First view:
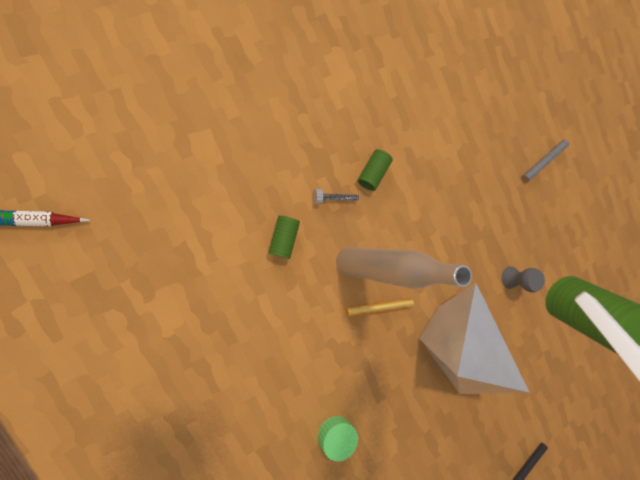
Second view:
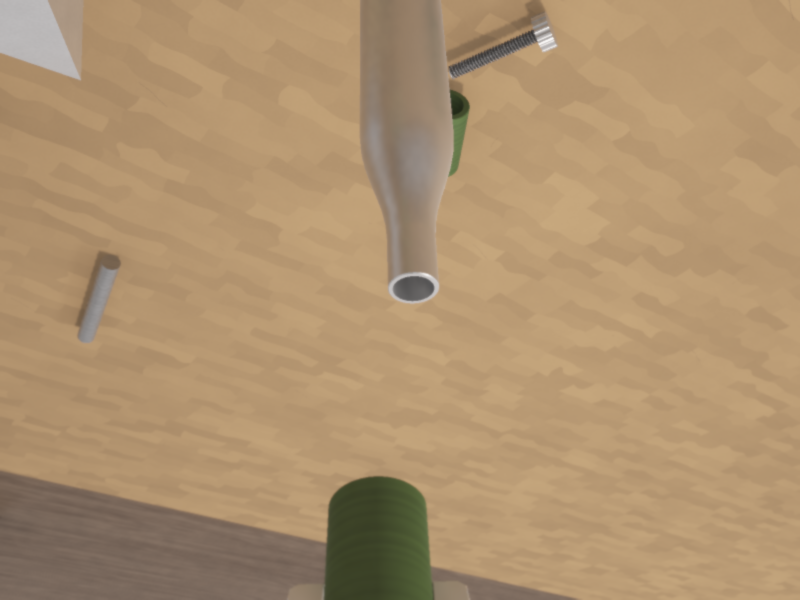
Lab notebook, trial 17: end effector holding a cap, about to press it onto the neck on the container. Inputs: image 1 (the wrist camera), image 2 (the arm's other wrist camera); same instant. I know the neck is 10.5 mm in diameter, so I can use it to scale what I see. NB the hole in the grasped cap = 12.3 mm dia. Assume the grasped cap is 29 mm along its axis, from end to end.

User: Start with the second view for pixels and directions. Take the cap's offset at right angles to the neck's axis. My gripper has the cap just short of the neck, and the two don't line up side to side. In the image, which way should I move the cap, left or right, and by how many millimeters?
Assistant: Right, 7.8 mm
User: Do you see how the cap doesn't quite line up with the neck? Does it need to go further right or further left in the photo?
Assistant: It needs to go further right.
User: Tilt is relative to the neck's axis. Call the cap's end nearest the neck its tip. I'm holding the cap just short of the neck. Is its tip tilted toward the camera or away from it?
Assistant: Away from the camera.
